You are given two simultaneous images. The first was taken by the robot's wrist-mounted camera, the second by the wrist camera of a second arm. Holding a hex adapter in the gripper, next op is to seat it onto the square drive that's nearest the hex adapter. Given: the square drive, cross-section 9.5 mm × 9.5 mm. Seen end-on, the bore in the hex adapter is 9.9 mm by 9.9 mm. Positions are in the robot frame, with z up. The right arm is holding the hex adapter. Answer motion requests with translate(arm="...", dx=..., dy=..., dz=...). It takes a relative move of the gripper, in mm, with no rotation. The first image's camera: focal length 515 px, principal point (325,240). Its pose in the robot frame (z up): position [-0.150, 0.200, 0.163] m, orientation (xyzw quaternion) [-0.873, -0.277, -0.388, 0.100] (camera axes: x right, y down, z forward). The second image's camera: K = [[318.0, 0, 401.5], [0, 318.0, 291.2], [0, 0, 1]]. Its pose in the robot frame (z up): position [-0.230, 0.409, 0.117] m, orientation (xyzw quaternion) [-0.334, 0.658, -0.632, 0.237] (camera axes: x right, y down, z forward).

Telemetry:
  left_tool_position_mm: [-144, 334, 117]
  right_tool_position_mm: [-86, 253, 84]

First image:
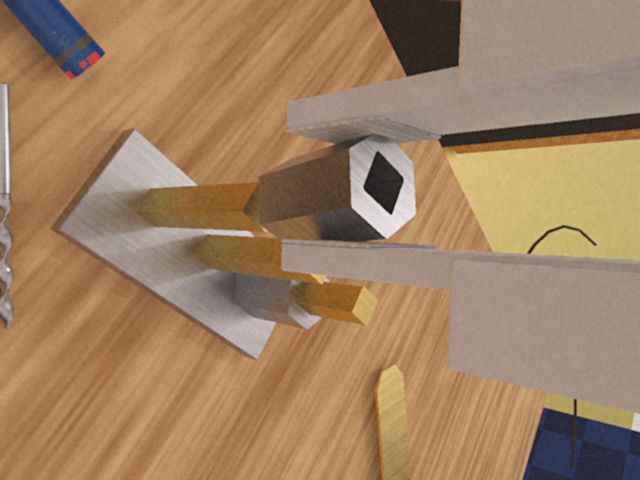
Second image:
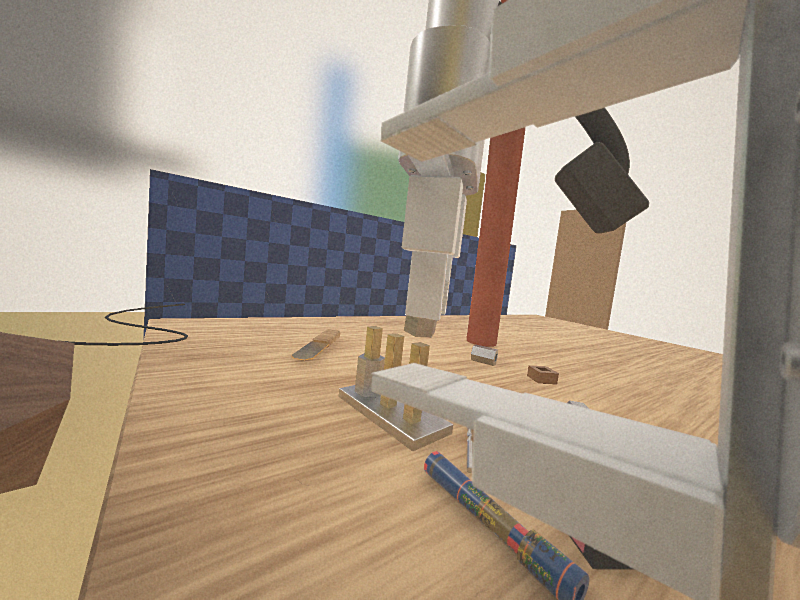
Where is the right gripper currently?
[-86, 253, 84]
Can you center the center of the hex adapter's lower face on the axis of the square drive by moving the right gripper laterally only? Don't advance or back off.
translate(arm="right", dx=-1, dy=-2, dz=0)
